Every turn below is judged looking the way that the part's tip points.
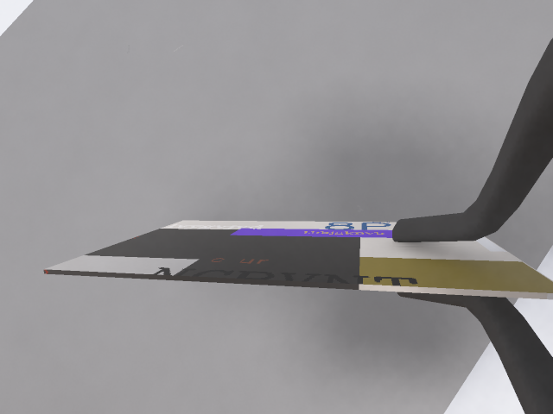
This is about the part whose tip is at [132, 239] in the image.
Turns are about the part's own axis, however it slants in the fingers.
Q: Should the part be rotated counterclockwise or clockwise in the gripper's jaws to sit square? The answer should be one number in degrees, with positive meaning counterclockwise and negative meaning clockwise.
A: -15
